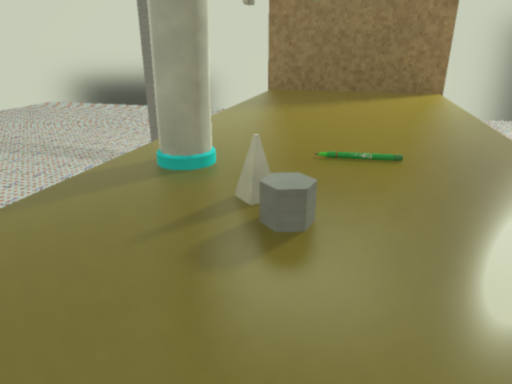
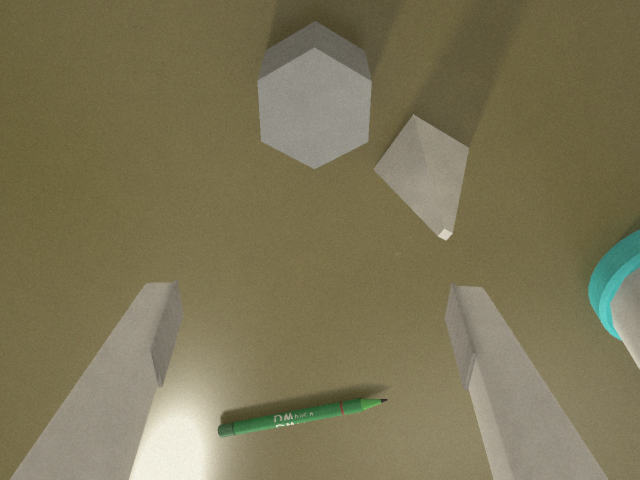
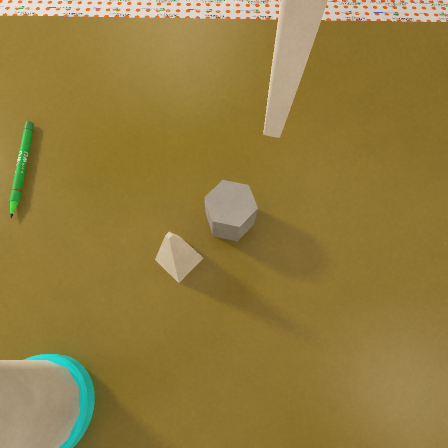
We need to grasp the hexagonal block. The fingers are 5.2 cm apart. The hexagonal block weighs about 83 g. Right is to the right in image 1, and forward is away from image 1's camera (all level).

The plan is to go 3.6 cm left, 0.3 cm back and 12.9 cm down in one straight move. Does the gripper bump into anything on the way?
No.
